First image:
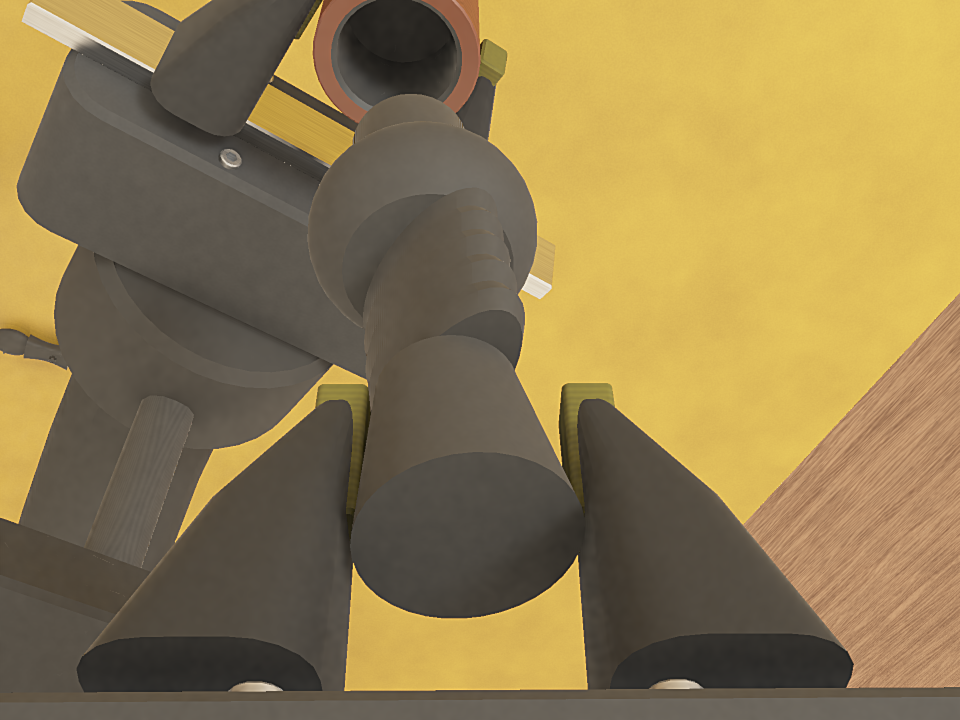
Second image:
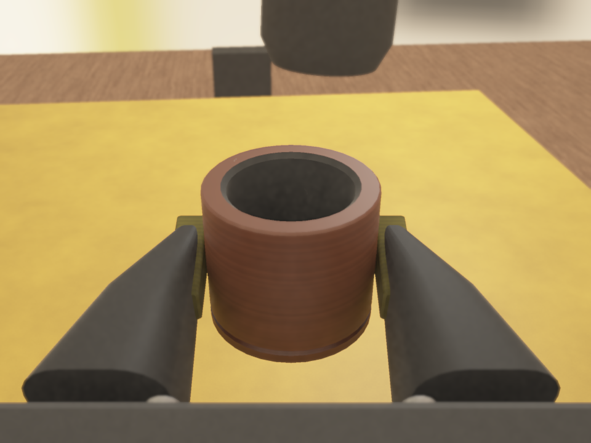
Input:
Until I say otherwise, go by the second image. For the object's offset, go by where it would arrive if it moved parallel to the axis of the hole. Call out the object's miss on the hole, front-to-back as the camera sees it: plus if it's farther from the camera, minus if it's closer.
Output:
-2.3 mm
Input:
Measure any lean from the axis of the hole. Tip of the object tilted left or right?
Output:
Left
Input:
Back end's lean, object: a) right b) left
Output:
a
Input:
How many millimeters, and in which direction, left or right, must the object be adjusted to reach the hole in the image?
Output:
5.4 mm, left
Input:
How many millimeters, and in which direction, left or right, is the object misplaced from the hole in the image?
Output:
5.4 mm, right
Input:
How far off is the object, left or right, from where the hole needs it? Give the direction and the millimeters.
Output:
5.4 mm right
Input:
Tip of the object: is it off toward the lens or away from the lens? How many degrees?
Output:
Toward the lens, 6.3°
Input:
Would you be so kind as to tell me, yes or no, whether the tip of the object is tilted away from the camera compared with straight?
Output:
No
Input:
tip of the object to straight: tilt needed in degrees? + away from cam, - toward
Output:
+6.3°
